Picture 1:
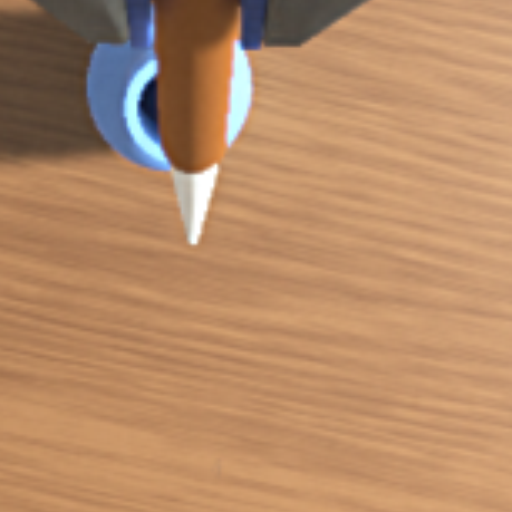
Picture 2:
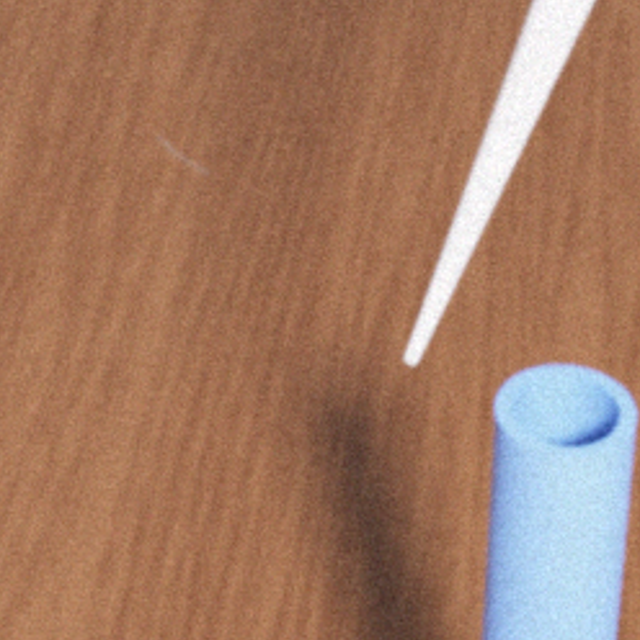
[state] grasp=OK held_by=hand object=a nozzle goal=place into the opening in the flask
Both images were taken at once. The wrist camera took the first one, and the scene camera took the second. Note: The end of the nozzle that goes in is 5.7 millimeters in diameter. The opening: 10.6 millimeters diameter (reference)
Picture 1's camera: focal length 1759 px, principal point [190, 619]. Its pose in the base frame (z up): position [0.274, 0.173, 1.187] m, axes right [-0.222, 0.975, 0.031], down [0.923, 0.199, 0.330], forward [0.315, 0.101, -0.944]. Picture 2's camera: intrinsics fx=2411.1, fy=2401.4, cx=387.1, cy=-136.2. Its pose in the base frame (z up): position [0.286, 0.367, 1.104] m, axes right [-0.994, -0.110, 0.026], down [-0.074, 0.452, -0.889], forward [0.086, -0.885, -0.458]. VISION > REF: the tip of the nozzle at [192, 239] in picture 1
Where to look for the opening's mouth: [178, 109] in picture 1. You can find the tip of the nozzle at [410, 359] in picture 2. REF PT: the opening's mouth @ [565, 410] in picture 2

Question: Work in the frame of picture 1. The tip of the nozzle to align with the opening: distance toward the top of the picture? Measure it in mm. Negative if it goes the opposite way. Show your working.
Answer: Tip at [192, 239], opening at [178, 109]
Gap along the axis ≈ 8.5 mm
Pushed straight in, it lands at [190, 231]
Its miss has a component of 122.2 px toward the bottom of the picture
Scale that way ≈ 7.81 px/mm
Offset = 122.2 / 7.81 = 15.6 mm
So: 15.6
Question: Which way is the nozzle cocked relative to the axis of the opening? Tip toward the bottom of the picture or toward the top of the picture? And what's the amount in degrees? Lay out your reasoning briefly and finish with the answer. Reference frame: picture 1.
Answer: Tip at [192, 239]
50 mm back along its center line: [193, 142]
If it were straight, that would be at [207, 301]
The difference has a component of 155.4 px toward the top of the picture
At about 10.09 px/mm, that's 155.4 / 10.09 = 15.4 mm
Its back end leans asin(15.4 / 50) = 18° that way, so its tip points toward the bottom of the picture
So: 18° down
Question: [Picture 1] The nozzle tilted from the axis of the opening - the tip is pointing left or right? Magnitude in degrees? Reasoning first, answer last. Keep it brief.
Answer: Tip at [192, 239]
50 mm back along its center line: [193, 142]
If it were straight, that would be at [207, 301]
The difference has a component of 13.3 px left
At about 9.9 px/mm, that's 13.3 / 9.9 = 1.3 mm
Its back end leans asin(1.3 / 50) = 1° that way, so its tip points right
So: 1° right
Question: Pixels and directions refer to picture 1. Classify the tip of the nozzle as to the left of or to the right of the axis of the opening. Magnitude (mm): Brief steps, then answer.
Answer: Tip at [192, 239], opening at [178, 109]
Gap along the axis ≈ 8.5 mm
Pushed straight in, it lands at [190, 231]
Its miss has a component of 11.9 px right
Scale that way ≈ 7.59 px/mm
Offset = 11.9 / 7.59 = 1.6 mm
So: 1.6 mm right
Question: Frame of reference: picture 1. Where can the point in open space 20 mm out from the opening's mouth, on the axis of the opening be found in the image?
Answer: [182, 118]
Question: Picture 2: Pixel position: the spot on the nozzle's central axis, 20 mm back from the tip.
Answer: [483, 187]
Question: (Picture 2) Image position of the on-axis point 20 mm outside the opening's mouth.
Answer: [578, 243]
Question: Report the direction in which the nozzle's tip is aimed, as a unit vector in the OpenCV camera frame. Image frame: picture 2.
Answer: [-0.33, 0.87, 0.38]
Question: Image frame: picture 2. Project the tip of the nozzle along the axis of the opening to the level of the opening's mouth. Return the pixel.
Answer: [408, 430]
